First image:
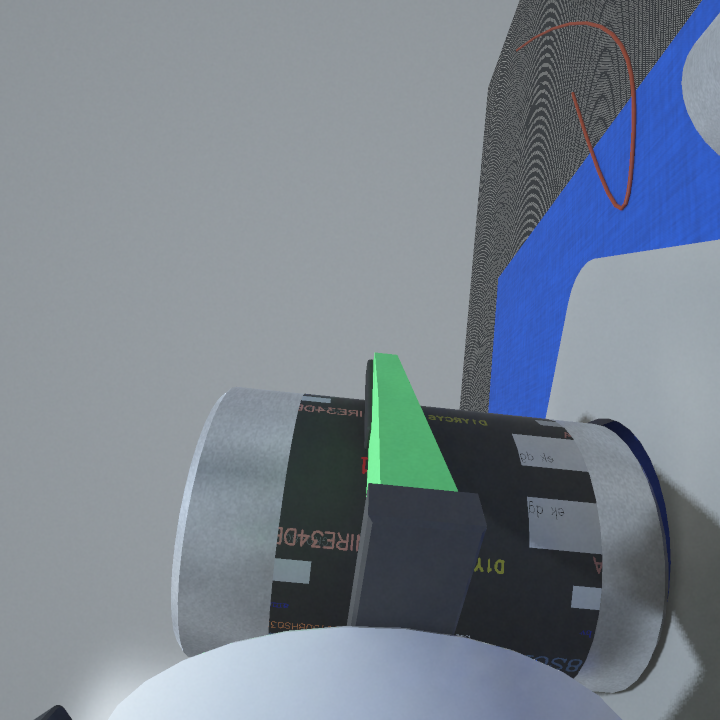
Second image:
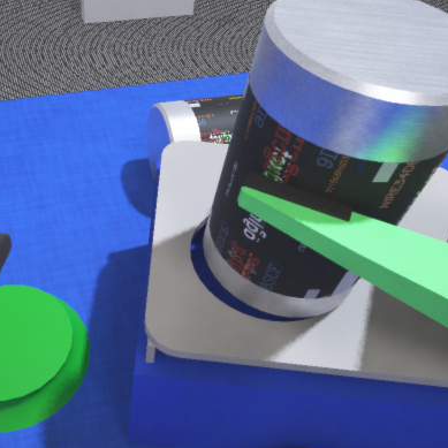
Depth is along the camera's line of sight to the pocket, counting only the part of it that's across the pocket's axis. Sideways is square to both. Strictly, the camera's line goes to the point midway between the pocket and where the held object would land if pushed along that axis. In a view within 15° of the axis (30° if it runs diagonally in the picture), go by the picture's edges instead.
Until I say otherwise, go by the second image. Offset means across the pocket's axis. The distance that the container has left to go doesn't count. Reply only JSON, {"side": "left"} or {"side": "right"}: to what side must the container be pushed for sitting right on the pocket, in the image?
{"side": "left"}
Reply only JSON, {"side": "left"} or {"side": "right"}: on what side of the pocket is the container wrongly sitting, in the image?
{"side": "right"}
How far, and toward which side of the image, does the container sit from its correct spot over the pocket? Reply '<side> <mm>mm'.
right 4mm
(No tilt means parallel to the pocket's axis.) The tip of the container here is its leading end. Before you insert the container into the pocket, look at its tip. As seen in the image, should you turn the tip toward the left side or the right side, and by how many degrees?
The right side, 3 degrees
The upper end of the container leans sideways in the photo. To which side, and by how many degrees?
Right, 3°
